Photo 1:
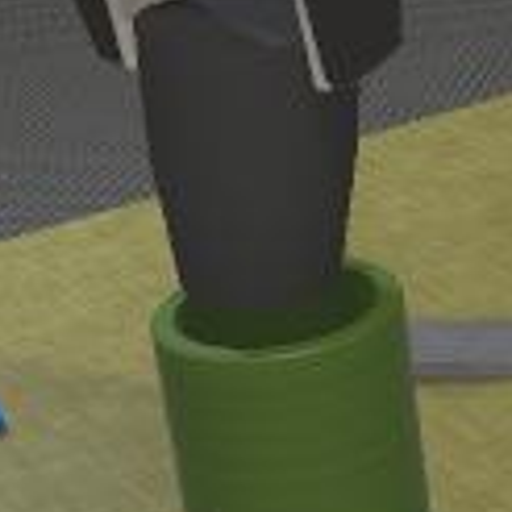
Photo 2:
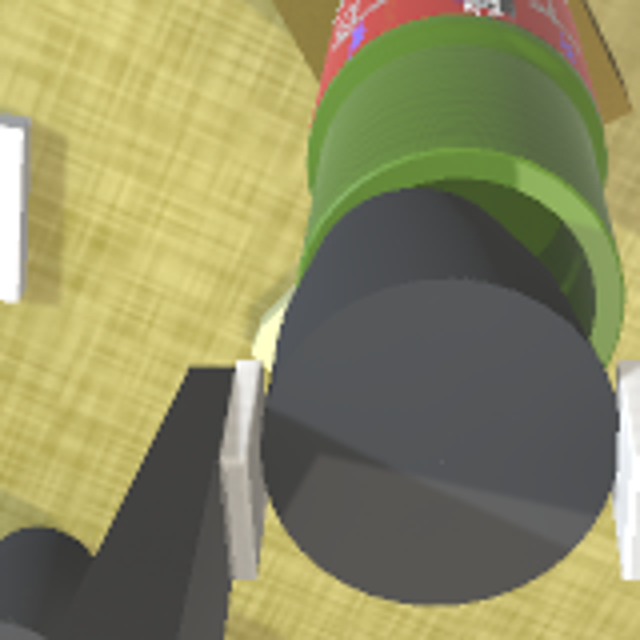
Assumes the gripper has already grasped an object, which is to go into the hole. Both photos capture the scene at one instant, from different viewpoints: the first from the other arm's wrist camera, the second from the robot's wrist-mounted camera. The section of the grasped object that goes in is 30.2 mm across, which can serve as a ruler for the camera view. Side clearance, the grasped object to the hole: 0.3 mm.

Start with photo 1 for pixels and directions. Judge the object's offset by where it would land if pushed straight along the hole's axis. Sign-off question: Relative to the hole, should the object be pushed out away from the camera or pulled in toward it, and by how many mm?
In toward the camera, 6 mm

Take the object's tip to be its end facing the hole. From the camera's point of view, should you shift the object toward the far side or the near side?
The near side

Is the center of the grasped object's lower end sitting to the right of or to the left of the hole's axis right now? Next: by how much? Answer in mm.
Left, 2 mm

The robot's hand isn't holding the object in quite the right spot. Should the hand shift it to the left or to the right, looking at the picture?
It should shift it to the right.

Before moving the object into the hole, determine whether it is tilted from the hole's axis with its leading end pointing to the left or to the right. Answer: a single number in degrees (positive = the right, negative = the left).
-5

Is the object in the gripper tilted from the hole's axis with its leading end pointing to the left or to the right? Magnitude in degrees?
Left, 5 degrees
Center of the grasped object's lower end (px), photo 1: [260, 277]
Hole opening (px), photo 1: [277, 303]
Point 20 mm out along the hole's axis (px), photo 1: [258, 179]
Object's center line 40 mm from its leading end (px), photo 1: [248, 22]
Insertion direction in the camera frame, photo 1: [0.05, 0.92, 0.38]
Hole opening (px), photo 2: [460, 307]
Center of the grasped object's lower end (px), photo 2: [416, 290]
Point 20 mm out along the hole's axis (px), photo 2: [462, 387]
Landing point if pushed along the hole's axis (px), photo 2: [416, 282]
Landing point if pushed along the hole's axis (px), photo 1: [263, 291]

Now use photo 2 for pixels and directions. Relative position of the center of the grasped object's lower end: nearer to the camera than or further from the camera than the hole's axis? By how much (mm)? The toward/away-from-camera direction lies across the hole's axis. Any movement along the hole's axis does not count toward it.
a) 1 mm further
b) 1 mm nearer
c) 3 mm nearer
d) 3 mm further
c

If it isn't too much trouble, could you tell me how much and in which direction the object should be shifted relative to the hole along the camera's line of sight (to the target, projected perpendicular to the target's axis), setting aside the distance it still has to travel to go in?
3 mm away from the camera
